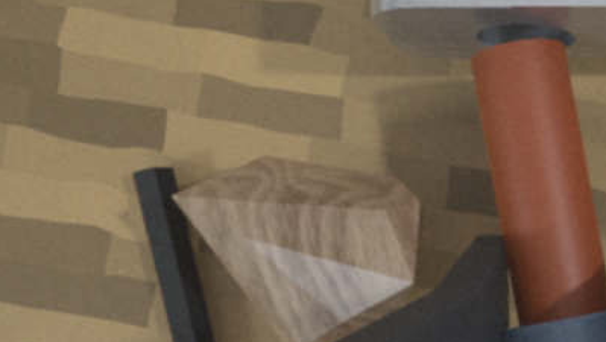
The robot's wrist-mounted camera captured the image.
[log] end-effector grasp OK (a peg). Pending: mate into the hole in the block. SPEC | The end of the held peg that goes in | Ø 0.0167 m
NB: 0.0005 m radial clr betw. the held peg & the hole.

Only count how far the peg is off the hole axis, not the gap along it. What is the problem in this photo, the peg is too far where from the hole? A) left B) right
A
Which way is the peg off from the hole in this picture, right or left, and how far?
Left, 1 mm
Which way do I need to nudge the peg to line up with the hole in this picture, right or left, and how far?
Right, 1 mm
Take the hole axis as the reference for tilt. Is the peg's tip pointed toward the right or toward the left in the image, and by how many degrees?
Toward the left, 10°
